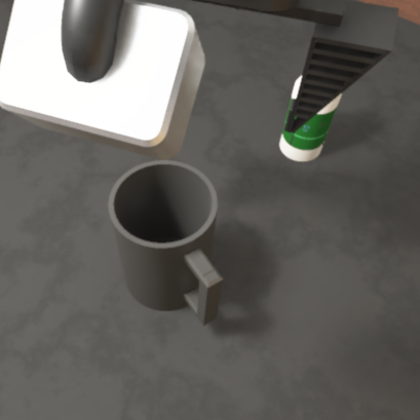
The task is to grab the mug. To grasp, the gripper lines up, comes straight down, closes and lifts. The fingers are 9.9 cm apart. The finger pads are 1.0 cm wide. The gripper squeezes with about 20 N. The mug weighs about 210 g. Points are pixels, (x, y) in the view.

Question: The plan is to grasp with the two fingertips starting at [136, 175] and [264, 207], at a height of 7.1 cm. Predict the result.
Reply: A finger catches its edge, and pushes it aside.
